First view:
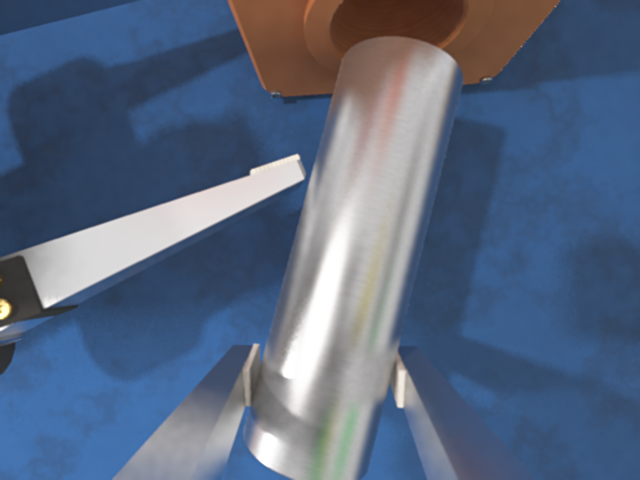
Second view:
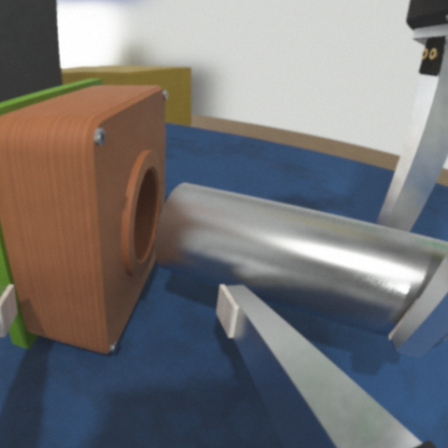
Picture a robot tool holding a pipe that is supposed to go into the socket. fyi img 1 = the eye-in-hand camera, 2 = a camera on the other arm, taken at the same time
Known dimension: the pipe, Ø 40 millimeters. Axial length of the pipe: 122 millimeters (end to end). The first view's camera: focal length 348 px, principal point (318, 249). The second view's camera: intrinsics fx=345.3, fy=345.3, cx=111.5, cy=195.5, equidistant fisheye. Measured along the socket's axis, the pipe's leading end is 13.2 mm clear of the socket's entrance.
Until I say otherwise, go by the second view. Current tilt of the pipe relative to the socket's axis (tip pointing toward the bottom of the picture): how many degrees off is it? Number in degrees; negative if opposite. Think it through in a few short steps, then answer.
Tip at (177, 226)
50 mm back along its center line: (286, 255)
If it were straight, that would be at (287, 239)
The difference has a component of 15.3 px toward the bottom of the picture
At about 2.4 px/mm, that's 15.3 / 2.4 = 6.4 mm
Its rear end leans asin(6.4 / 50) = 7° that way, so its tip points toward the top of the picture
So: -7
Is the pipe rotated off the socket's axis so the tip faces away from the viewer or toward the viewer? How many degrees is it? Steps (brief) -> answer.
If it were straight, the pipe would be seen about 82° from end-on
It's seen about 66° from end-on
Its rear end leans 82 - 66 = 16° toward the viewer, so its tip points away from the viewer
So: 16° away
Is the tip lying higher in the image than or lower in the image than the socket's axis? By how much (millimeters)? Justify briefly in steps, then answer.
Tip at (177, 226), socket at (148, 214)
Gap along the axis ≈ 13.2 mm
Pushed straight in, it lands at (149, 223)
Its miss has a component of 8.2 px toward the bottom of the picture
Scale that way ≈ 2.21 px/mm
Offset = 8.2 / 2.21 = 3.7 mm
So: 3.7 mm lower
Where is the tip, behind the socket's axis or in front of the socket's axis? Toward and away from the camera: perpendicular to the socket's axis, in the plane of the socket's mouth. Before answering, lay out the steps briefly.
The second view: tip at (177, 226), socket at (148, 214)
The first view: tip at (399, 79), socket at (394, 30)
Let g be the gap along the axis, d the offset away from the second view's camera, and s the offset downward in the second view
s ≈ 3.7 mm
In the second view it looks 13.8 mm out along the axis: 0.97 g + 0.23 d = 13.8
In the first view it looks 0.7 mm across the axis (right is positive): 0.76 d - 0.65 s = 0.7
Solving: g = 13.3 mm, d = 4.1 mm
So: behind
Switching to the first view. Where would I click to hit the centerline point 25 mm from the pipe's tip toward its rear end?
(381, 151)
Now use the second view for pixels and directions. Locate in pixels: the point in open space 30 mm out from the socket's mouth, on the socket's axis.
(215, 222)
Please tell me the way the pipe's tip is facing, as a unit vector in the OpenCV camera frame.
[-0.79, -0.20, 0.58]
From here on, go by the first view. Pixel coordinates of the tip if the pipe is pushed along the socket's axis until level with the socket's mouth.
(397, 40)
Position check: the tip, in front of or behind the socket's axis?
behind
